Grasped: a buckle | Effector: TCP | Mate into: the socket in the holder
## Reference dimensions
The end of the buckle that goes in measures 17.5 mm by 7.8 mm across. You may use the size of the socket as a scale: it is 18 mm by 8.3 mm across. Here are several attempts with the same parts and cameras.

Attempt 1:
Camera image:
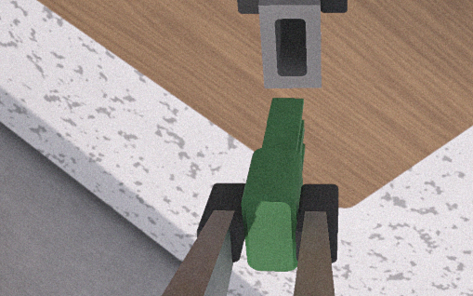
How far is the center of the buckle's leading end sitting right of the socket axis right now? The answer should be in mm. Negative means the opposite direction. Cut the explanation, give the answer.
+0.8
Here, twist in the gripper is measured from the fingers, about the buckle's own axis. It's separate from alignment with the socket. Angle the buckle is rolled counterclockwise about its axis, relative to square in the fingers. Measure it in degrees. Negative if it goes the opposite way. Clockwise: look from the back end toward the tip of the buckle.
0

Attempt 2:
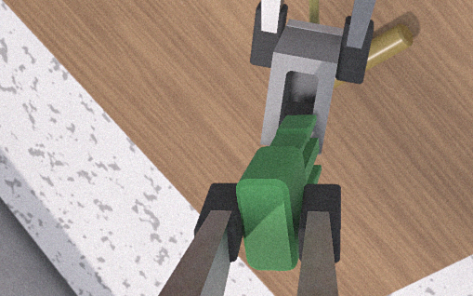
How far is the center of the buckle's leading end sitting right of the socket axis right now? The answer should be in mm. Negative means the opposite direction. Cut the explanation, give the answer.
+4.1
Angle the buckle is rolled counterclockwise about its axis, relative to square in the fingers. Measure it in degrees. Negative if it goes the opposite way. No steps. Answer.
+5

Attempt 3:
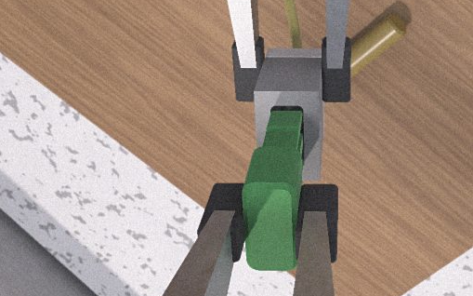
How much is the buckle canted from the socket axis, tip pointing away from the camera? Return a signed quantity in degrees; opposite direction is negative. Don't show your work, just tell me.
0
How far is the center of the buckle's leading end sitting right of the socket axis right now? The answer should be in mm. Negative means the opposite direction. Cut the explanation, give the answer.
0.0
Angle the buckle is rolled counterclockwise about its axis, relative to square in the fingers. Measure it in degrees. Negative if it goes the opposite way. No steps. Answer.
0

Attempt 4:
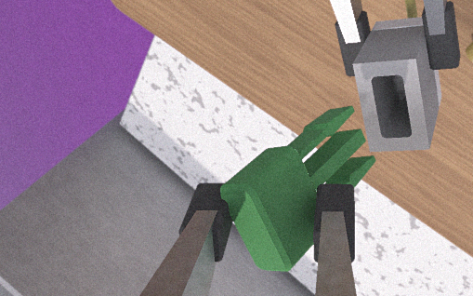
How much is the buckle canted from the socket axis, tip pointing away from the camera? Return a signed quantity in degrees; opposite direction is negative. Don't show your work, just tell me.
-10
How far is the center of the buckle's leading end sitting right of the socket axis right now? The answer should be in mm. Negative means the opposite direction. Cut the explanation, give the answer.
-6.6
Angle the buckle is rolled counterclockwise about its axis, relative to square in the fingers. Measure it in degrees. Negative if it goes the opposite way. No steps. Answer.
+27

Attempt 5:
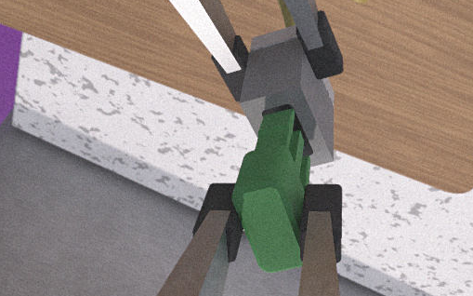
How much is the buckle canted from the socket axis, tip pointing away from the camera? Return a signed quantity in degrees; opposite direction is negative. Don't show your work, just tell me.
+12
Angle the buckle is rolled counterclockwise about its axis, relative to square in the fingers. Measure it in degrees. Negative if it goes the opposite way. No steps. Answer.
+16

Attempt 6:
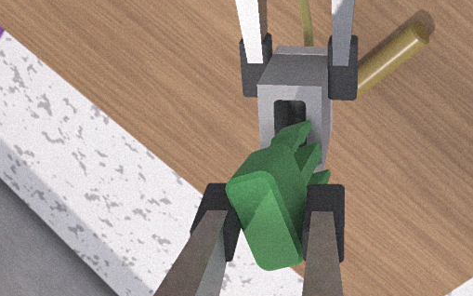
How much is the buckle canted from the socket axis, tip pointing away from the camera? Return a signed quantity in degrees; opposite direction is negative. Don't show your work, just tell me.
+4
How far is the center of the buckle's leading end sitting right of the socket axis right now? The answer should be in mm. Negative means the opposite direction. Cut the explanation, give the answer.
+5.5
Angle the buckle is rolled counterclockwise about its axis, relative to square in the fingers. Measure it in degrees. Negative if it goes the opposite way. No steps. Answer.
+21

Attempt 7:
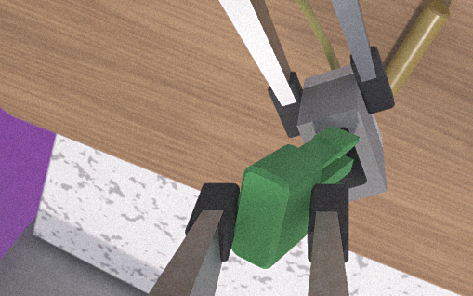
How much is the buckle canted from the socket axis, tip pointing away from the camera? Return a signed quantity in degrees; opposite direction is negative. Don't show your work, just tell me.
+9
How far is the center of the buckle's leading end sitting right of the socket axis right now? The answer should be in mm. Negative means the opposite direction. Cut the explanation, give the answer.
-1.0
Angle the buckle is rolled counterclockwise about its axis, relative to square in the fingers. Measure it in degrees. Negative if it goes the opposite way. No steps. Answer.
-14

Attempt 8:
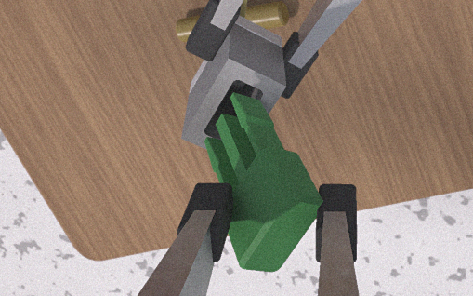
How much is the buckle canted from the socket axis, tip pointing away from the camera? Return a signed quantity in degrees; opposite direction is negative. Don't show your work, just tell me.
-7
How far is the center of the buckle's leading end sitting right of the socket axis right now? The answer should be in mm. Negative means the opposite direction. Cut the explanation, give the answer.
-0.2
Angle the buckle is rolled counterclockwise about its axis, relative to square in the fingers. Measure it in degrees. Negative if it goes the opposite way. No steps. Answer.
-34
